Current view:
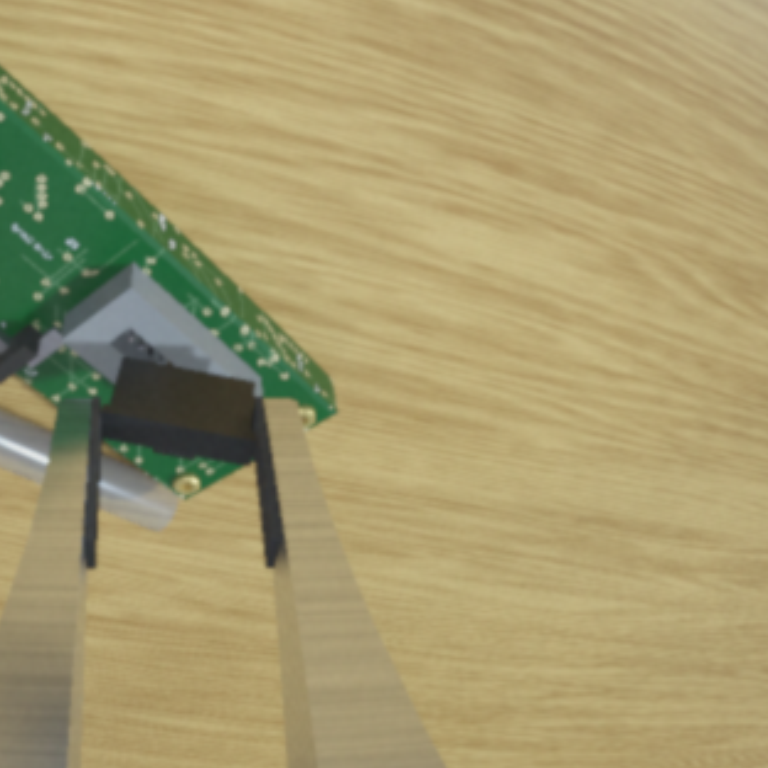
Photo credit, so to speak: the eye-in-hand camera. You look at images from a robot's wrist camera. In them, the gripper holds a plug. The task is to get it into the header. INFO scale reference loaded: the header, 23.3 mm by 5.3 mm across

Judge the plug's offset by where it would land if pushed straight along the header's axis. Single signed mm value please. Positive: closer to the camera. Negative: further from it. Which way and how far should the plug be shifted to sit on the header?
-3.7
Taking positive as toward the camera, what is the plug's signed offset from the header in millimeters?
+3.7 mm
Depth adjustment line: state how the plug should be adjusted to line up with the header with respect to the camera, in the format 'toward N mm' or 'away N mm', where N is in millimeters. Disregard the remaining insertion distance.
away 3.7 mm
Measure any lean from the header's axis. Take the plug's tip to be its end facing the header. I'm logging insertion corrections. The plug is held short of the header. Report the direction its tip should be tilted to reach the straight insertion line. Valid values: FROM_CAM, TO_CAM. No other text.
TO_CAM
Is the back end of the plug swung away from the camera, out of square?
No
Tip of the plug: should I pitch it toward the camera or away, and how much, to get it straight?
Toward, 6°
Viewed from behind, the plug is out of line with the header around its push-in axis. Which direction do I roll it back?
Clockwise
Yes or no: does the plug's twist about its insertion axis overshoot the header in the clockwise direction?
No
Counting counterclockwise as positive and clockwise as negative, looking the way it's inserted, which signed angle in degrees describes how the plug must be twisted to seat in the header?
-40°
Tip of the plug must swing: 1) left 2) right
1
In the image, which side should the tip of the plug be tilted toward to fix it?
Left
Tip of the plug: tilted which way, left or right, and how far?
5° to the right
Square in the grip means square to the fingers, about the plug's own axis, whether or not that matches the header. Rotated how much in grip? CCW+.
-8°
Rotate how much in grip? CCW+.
+8°
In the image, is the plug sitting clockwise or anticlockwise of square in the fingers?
clockwise
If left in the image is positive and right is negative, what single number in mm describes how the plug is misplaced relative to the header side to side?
-3.9 mm
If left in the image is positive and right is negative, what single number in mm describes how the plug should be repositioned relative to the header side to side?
+3.9 mm
